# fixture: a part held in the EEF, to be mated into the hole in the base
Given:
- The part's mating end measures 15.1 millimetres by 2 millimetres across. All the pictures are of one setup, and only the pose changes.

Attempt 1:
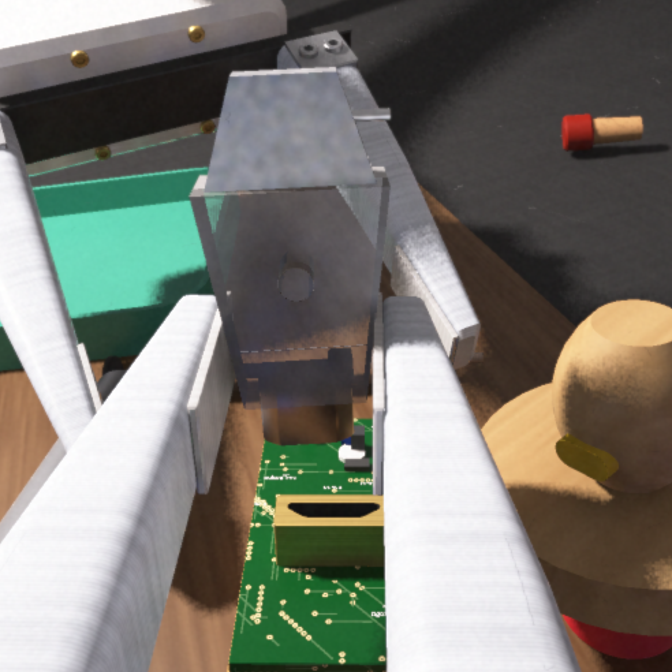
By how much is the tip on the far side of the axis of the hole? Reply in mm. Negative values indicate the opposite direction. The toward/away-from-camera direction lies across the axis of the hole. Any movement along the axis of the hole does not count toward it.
-4.2
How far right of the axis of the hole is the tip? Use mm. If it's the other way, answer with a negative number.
-3.9
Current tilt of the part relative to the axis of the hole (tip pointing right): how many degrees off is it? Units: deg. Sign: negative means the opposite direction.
2
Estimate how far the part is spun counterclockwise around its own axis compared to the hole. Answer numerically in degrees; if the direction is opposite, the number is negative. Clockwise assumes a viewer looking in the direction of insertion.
3

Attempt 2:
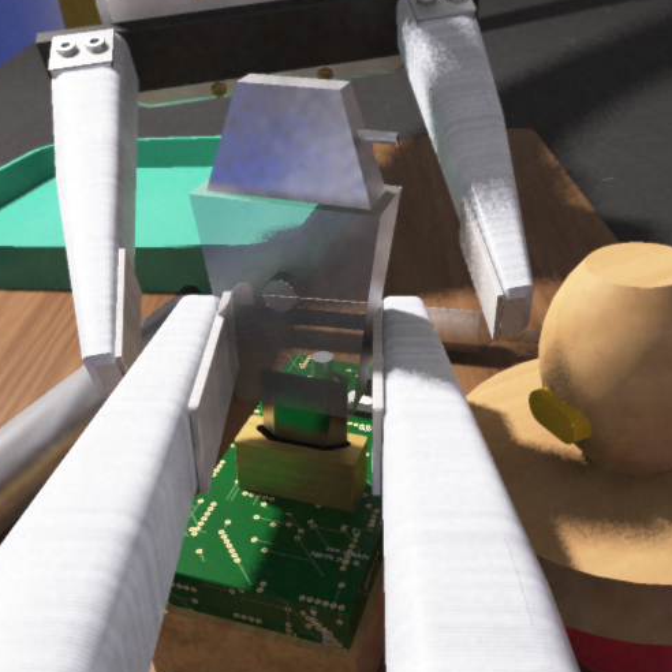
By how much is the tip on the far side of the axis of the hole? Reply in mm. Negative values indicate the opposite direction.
-0.1
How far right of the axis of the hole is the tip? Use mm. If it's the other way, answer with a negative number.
0.3
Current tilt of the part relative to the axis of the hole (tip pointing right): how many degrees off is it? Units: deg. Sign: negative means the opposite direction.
0
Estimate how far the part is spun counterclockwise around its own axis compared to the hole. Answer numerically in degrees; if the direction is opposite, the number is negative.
0

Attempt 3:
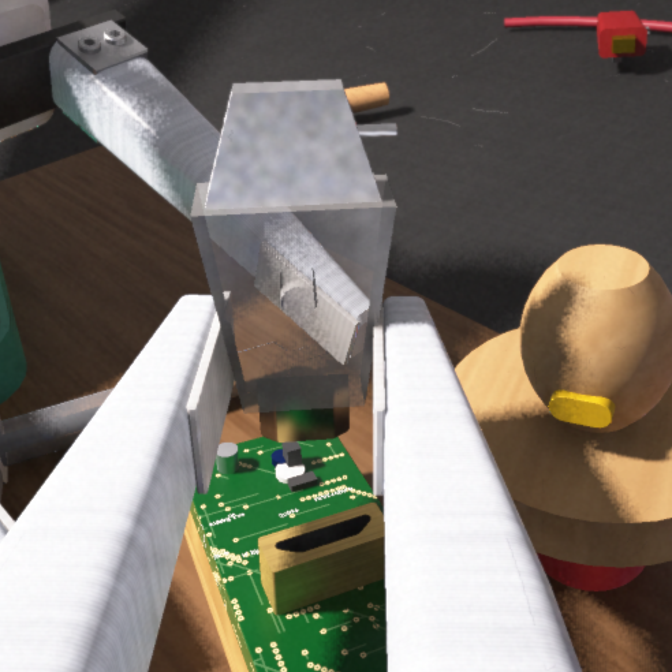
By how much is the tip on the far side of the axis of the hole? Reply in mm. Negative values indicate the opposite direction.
11.0
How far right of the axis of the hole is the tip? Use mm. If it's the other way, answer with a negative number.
-2.8
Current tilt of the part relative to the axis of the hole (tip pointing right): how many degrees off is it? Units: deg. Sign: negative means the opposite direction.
1
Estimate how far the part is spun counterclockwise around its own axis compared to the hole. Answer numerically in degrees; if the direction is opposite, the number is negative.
-18

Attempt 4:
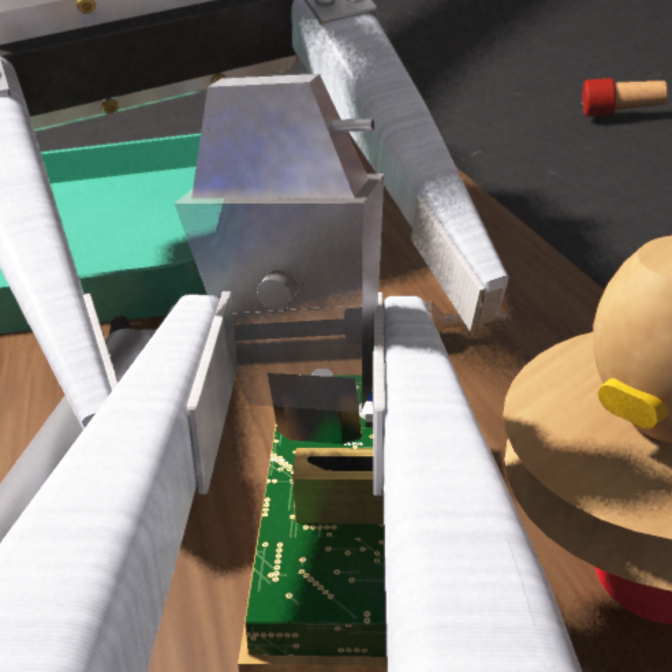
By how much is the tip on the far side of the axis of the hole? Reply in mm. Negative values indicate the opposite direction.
0.6
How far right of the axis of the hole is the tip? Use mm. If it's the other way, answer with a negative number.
-6.4
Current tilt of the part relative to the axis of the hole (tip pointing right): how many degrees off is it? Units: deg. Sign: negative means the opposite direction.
6
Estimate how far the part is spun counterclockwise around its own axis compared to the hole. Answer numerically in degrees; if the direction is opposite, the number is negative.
-14

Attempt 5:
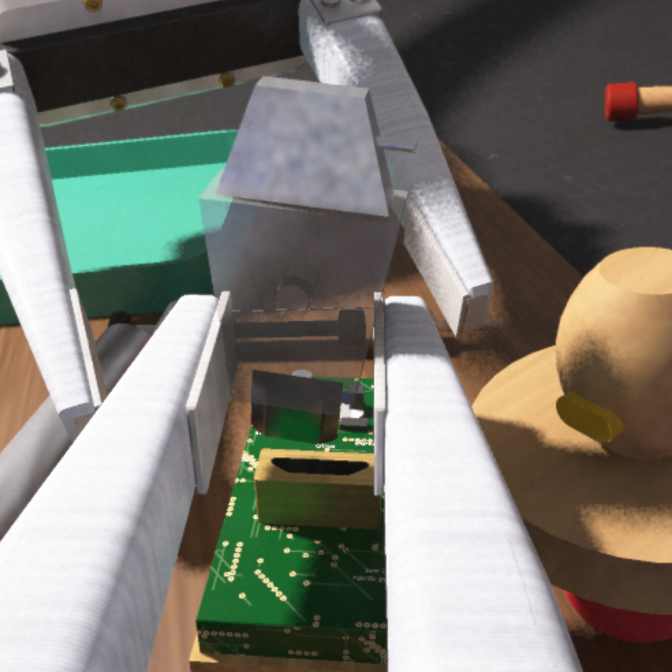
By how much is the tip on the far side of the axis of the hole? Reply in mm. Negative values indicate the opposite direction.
2.0
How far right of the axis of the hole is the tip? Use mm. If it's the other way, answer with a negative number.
-4.2
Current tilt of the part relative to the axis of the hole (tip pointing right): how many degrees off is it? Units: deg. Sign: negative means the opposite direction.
-5
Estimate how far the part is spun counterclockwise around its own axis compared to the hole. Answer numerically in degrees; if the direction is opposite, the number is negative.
-4
